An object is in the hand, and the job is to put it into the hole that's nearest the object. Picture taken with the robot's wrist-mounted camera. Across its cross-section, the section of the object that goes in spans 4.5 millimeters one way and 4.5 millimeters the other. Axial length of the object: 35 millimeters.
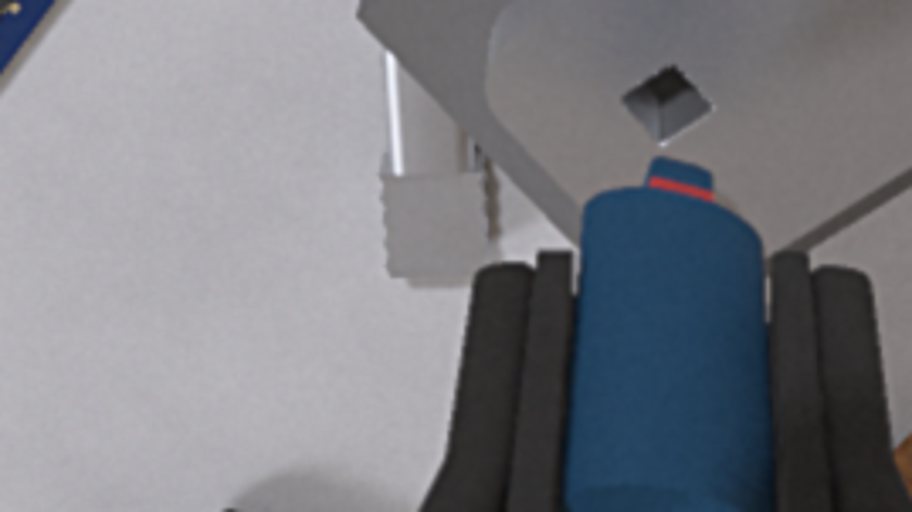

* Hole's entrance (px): (666, 104)
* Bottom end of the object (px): (674, 175)
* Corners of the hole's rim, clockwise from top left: (618, 99), (673, 62), (715, 109), (660, 145)
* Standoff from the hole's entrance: 5.7 mm
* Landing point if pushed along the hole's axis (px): (673, 129)
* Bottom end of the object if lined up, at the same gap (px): (667, 149)
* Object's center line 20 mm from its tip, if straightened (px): (678, 366)

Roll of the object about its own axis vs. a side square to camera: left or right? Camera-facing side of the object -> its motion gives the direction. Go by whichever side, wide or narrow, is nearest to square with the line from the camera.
Right

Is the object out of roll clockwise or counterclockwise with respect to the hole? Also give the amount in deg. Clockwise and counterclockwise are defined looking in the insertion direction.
36° counterclockwise

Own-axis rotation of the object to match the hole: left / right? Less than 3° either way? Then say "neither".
Right

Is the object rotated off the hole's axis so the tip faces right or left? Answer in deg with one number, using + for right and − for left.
1

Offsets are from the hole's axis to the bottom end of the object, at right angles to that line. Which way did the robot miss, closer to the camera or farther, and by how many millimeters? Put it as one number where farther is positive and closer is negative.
+2.2 mm

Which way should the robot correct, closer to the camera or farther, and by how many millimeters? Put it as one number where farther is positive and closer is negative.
-2.2 mm

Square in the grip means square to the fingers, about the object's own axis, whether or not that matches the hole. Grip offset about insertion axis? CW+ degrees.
+16°

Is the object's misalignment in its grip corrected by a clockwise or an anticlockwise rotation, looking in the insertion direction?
Anticlockwise

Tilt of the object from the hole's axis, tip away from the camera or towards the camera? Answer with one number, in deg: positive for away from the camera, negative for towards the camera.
1
